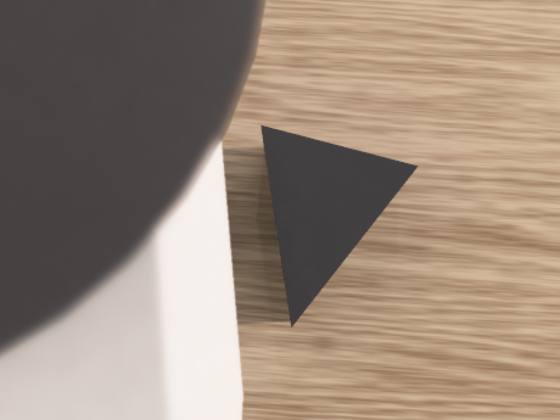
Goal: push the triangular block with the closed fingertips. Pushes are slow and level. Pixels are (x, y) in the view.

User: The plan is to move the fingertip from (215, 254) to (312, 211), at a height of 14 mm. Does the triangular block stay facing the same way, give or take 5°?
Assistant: Yes
